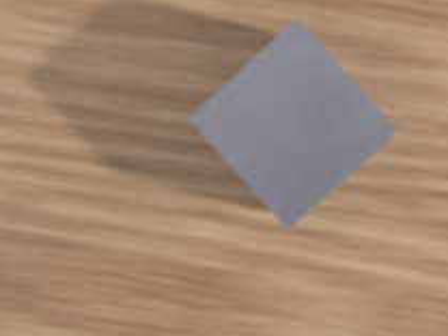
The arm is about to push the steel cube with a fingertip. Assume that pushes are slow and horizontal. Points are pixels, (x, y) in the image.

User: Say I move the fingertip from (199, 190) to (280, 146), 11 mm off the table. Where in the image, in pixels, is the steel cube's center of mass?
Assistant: (299, 129)

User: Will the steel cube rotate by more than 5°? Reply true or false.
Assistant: false
